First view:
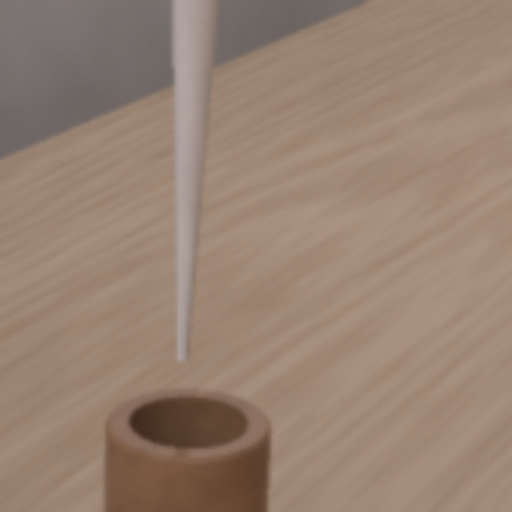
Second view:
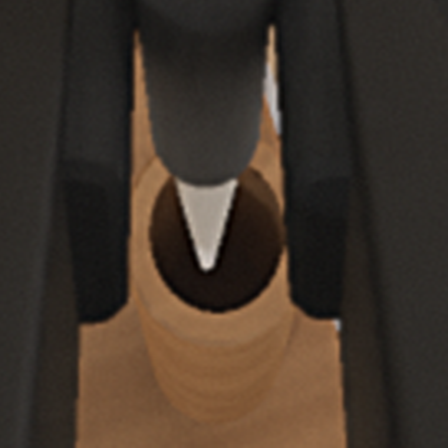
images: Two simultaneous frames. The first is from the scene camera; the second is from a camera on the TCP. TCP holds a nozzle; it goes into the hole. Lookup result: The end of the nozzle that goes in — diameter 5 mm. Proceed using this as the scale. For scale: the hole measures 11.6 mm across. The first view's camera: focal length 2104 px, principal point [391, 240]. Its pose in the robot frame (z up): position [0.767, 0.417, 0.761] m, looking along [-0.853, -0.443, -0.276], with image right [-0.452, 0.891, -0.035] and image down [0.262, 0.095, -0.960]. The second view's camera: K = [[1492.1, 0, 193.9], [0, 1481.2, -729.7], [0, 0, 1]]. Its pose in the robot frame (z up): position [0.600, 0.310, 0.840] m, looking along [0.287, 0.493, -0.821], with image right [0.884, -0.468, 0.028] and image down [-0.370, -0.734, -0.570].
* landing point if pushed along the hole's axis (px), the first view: [181, 408]
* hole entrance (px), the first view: [189, 422]
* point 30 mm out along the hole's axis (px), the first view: [200, 125]
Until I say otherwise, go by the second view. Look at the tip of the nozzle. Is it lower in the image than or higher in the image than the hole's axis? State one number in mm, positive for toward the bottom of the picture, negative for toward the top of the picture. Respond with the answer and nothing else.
2.9
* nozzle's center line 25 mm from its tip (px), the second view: [206, 199]
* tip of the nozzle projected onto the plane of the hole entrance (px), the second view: [207, 272]
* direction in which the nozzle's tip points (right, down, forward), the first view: [-0.07, 0.93, 0.35]
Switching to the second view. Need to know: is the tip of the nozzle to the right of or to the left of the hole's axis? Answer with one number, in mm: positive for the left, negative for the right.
0.8
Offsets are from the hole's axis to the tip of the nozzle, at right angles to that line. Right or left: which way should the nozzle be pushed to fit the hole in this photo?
It should be pushed to the right.
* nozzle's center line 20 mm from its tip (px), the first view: [190, 164]
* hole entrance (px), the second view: [216, 231]
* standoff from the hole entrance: 5.2 mm
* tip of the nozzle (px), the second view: [207, 261]
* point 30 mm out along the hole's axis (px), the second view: [217, 152]
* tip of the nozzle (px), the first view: [183, 359]
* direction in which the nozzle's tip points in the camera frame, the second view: [0.01, 0.67, 0.74]
